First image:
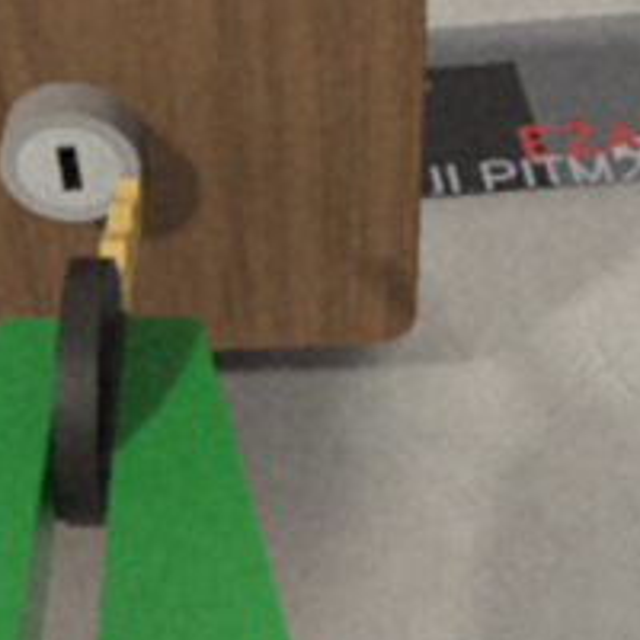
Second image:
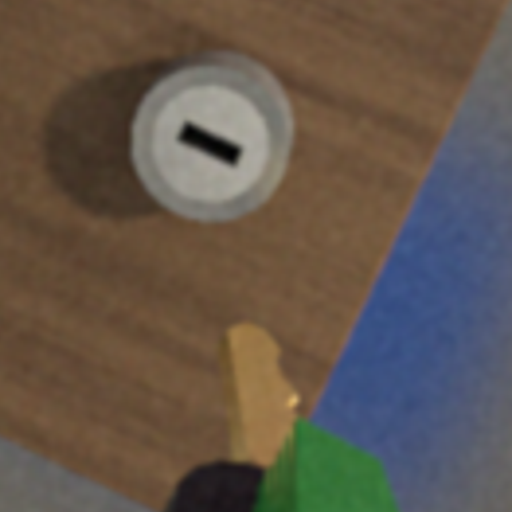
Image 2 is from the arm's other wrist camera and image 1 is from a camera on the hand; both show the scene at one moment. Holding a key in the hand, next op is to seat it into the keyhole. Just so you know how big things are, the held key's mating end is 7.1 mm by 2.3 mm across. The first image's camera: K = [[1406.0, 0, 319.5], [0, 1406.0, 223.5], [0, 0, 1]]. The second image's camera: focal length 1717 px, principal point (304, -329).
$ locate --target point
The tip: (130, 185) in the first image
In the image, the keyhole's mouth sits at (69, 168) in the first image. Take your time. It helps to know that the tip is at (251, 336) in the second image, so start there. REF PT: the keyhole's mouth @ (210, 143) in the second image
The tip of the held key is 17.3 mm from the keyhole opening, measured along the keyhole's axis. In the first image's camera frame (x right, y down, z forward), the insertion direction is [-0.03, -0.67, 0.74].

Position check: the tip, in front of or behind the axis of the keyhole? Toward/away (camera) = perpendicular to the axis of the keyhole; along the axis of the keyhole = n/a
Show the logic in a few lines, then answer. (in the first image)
The first image: tip at (130, 185), keyhole at (69, 168)
The second image: tip at (251, 336), keyhole at (210, 143)
Let g be the gap along the axis, d the offset away from the first image's camera, and s the offset to the right in the first image
s ≈ 7.3 mm
In the first image it looks 0.8 mm out along the axis: 0.65 g + 0.76 d - 0.02 s = 0.8
In the second image it looks 10.3 mm across the axis (right is positive): -0.95 d - 0.32 s = 10.3
Solving: g = 17.0 mm, d = -13.3 mm
Answer: in front
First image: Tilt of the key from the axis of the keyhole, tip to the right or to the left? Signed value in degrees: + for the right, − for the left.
3
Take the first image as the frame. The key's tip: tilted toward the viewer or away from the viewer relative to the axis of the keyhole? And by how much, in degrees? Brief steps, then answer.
Tip at (130, 185)
30 mm back along its center line: (102, 341)
If it were straight, that would be at (110, 389)
The difference has a component of 41.9 px toward the viewer
At about 7.19 px/mm, that's 41.9 / 7.19 = 5.8 mm
Its tail end leans asin(5.8 / 30) = 11° that way, so its tip points away from the viewer
Answer: away, 11°
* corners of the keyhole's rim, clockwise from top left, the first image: (54, 146), (76, 145), (84, 190), (63, 191)
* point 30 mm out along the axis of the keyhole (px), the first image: (42, 343)
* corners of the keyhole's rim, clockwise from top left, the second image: (185, 119), (245, 147), (235, 168), (175, 140)
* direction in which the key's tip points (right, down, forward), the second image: [-0.12, -0.14, 0.98]
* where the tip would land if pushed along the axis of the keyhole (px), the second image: (265, 267)
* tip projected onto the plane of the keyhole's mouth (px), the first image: (140, 92)
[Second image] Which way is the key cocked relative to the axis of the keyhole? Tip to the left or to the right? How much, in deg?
left, 11°
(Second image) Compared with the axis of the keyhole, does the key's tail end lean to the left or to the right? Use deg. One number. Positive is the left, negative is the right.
-11
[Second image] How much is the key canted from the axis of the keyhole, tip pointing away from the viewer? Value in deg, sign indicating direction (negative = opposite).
-2
